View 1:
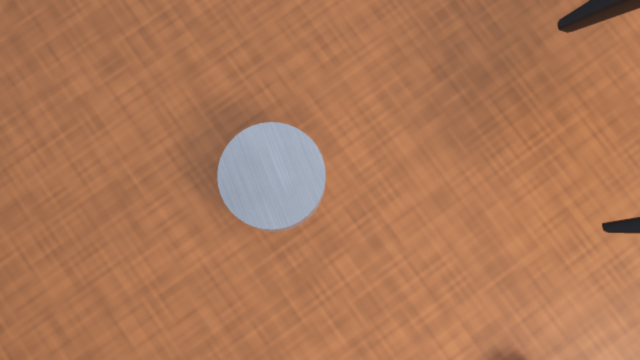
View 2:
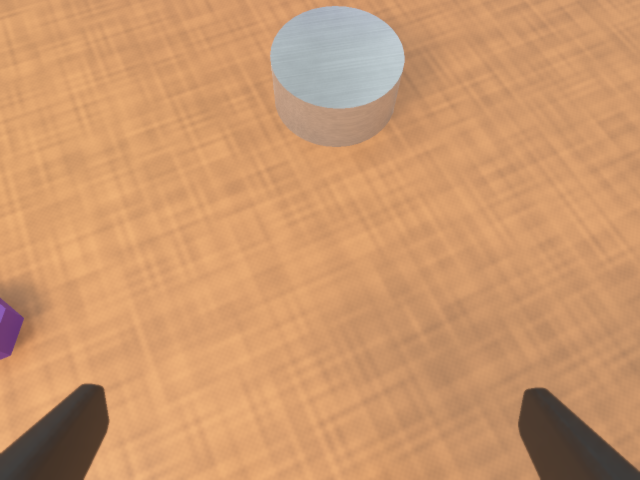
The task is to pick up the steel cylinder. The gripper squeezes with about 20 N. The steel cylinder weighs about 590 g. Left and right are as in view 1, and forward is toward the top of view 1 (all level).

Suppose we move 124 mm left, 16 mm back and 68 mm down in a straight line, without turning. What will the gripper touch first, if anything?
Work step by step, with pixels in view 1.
Path of the gripper's tip: (584, 125) to (322, 176)
Height above the table: 77 mm to 9 mm
Nothing is in the way.
Answer: Nothing
